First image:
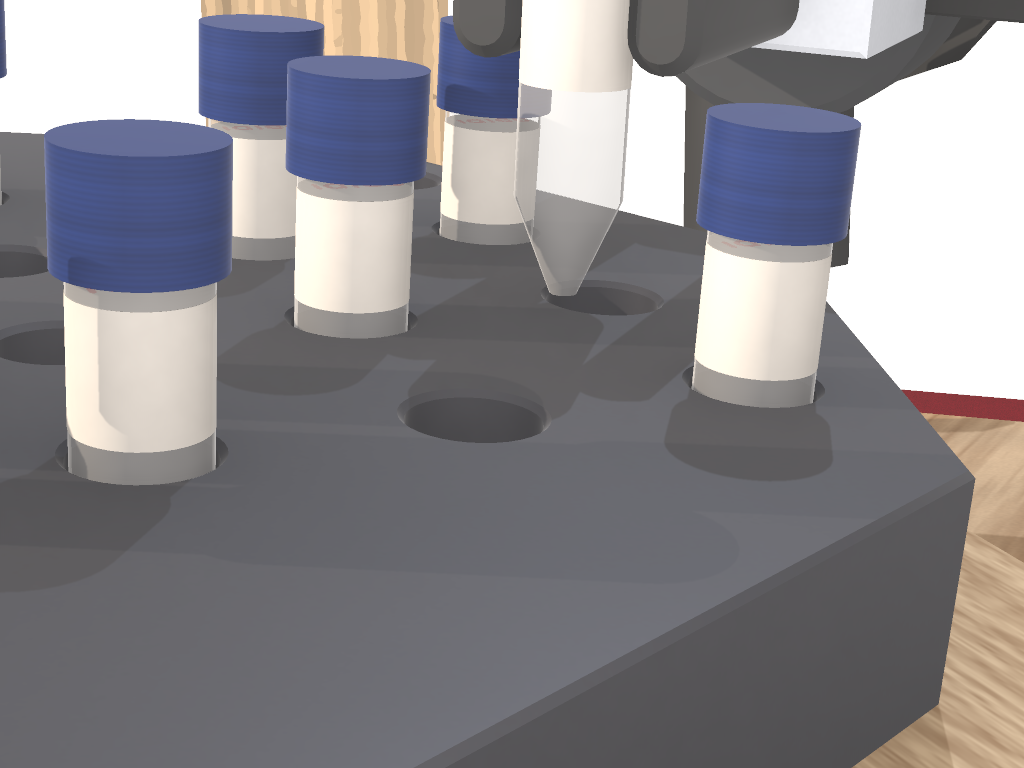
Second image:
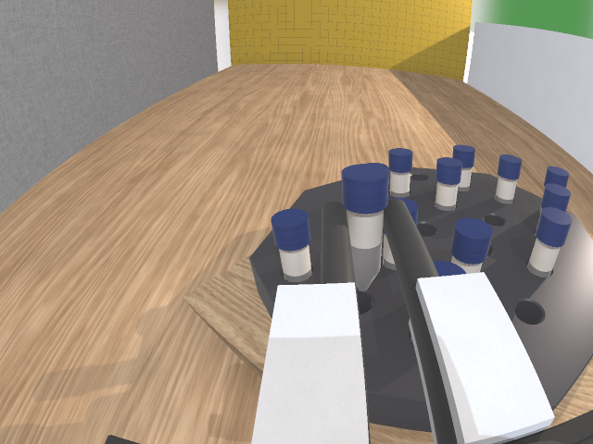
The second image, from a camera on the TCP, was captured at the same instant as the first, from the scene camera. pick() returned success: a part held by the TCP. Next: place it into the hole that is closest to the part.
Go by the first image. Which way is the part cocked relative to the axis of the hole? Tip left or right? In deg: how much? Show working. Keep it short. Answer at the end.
Tip at (562, 292)
30 mm back along its center line: (575, 74)
If it were straight, that would be at (578, 75)
The difference has a component of 3.5 px left
At about 7.54 px/mm, that's 3.5 / 7.54 = 0.5 mm
Its back end leans asin(0.5 / 30) = 1° that way, so its tip points right
Final answer: right, 1°
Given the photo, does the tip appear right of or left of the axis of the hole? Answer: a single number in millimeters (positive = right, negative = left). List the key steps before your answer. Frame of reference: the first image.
Tip at (562, 292), hole at (602, 297)
Gap along the axis ≈ 1.6 mm
Pushed straight in, it lands at (561, 303)
Its miss has a component of 39.8 px left
Scale that way ≈ 7.15 px/mm
Offset = 39.8 / 7.15 = 5.6 mm
Final answer: -5.6
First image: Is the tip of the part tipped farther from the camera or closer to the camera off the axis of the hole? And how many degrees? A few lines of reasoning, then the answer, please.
Tip at (562, 292)
30 mm back along its center line: (575, 74)
If it were straight, that would be at (578, 75)
The difference has a component of 0.3 px farther from the camera
At about 1.18 px/mm, that's 0.3 / 1.18 = 0.3 mm
Its back end leans asin(0.3 / 30) = 1° that way, so its tip points closer to the camera
Final answer: closer, 1°
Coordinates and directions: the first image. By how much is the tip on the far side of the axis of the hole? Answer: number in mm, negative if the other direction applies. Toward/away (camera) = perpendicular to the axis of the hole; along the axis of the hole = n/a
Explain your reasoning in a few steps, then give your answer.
The first image: tip at (562, 292), hole at (602, 297)
The second image: tip at (362, 289), hole at (356, 301)
Let g be the gap along the axis, d the offset away from the first image's camera, and s the offset to the right in the first image
s ≈ -5.6 mm
In the first image it looks 0.2 mm out along the axis: 0.96 g + 0.28 d = 0.2
In the second image it looks 5.8 mm out along the axis: 0.71 g - 0.64 d - 0.3 s = 5.8
Solving: g = 1.6 mm, d = -4.7 mm
Final answer: -4.7
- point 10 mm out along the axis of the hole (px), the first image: (608, 228)
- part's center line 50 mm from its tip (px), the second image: (365, 193)
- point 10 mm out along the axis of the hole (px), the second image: (356, 285)
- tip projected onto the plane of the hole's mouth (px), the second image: (362, 291)
